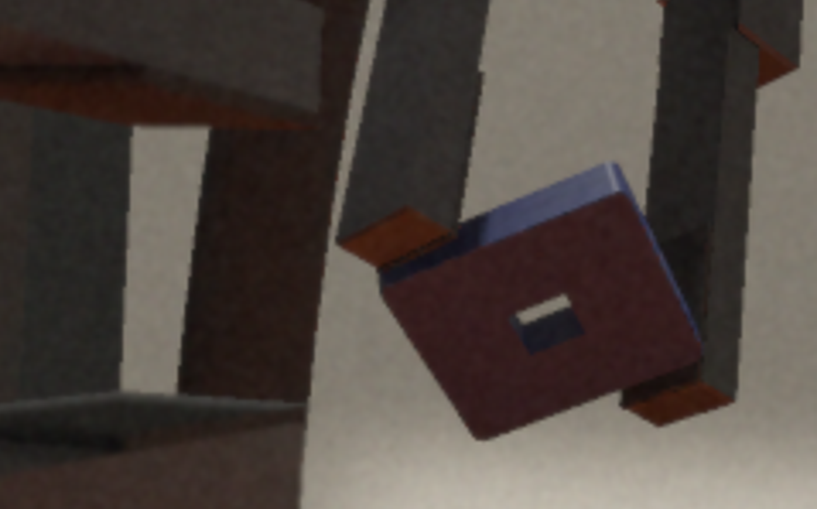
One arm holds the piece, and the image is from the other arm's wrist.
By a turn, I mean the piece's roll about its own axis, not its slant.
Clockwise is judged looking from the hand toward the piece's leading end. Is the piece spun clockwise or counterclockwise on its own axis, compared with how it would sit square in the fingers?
Counterclockwise

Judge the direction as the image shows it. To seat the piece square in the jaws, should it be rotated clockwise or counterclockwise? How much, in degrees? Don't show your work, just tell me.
Counterclockwise, 25.2 degrees

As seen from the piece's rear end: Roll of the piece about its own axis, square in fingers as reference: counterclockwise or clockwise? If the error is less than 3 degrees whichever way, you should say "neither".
Counterclockwise
